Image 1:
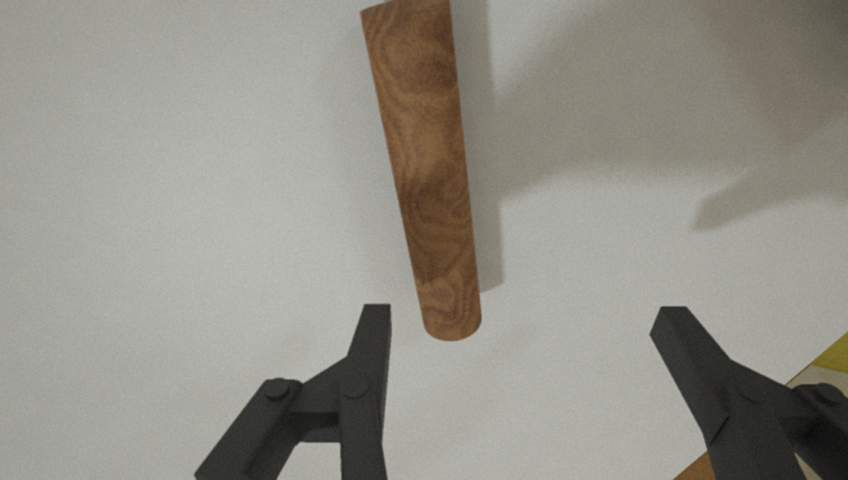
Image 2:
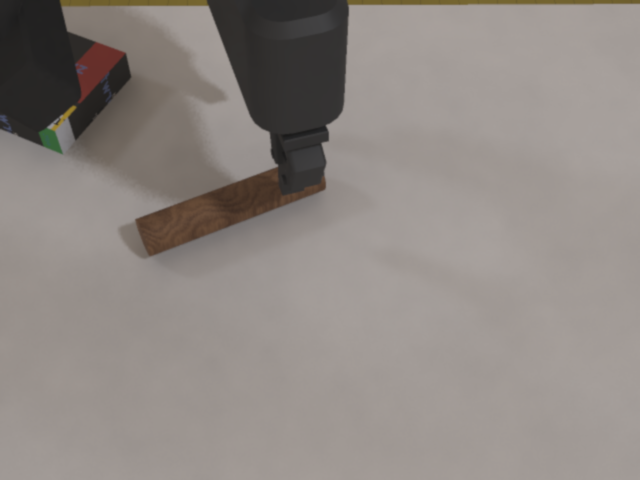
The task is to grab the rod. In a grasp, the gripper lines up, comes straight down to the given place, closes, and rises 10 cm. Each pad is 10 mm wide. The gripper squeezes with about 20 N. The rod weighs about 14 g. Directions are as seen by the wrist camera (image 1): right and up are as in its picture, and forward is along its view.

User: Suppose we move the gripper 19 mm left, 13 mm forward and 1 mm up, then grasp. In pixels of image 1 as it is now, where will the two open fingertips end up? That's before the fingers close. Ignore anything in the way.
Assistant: [326, 307] and [563, 309]

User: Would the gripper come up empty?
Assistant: Yes.

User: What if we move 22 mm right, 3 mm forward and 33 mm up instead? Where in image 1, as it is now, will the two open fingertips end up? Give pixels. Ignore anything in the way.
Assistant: [477, 188] and [733, 190]

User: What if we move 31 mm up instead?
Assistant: [391, 195] and [654, 197]

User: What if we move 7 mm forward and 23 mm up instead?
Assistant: [393, 226] and [641, 229]
